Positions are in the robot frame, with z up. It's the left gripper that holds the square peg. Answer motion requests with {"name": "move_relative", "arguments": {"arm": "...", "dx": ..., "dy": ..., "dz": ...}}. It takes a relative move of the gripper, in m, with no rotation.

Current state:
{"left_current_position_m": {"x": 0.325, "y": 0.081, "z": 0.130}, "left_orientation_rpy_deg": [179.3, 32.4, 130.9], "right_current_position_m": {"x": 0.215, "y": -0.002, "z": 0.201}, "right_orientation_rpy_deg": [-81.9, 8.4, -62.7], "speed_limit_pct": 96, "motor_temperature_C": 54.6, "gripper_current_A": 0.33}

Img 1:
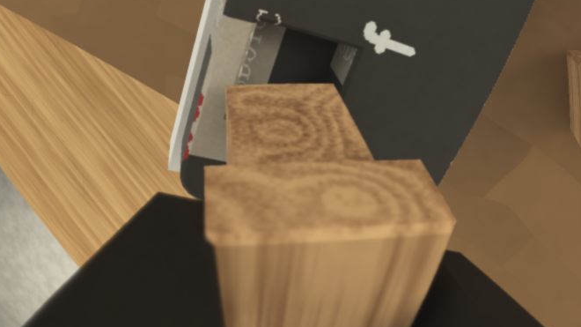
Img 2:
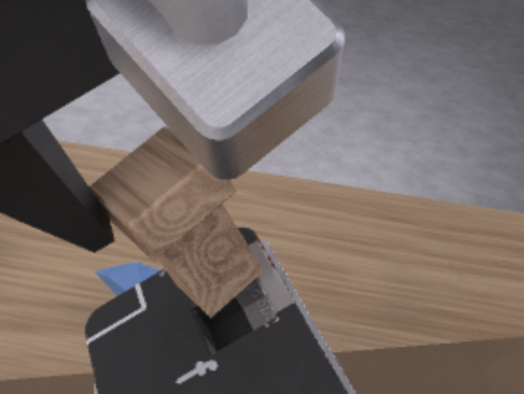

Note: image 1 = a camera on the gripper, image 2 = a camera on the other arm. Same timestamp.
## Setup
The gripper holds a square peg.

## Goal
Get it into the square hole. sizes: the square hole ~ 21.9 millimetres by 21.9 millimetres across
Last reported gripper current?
0.33 A
